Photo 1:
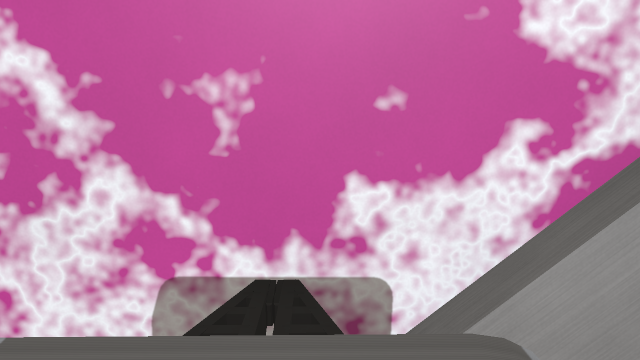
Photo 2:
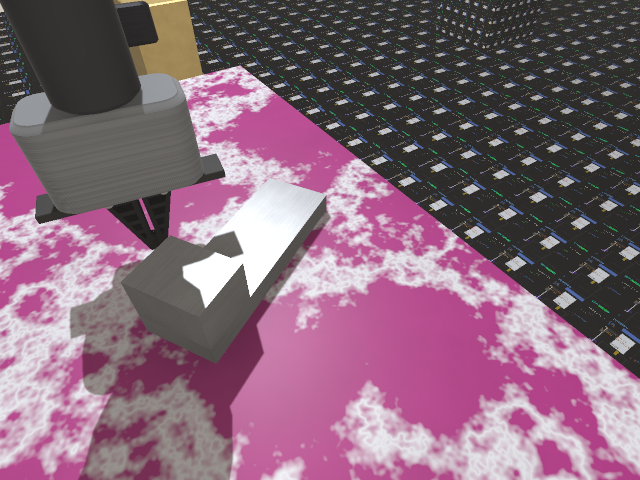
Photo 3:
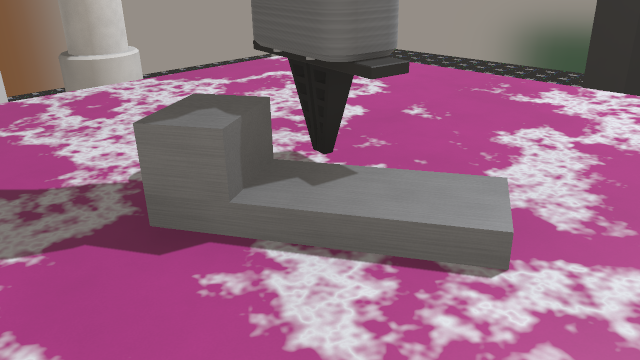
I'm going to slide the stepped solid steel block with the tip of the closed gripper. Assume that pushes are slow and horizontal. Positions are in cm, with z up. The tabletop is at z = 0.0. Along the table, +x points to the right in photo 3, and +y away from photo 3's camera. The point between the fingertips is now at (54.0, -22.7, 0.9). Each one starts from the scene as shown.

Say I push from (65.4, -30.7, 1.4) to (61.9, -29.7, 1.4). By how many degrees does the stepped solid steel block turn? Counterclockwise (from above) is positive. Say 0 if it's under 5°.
0

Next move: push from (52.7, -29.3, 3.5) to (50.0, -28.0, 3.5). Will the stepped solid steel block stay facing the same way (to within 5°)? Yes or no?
Yes

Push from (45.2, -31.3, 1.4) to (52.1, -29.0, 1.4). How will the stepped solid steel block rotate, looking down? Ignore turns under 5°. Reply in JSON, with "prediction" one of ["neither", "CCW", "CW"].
{"prediction": "CW"}

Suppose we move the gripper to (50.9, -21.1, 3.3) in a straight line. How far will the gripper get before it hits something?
All the way

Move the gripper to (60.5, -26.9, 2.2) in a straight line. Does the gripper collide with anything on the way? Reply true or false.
false

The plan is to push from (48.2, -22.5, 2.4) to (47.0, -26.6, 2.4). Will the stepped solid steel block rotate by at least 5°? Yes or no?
Yes
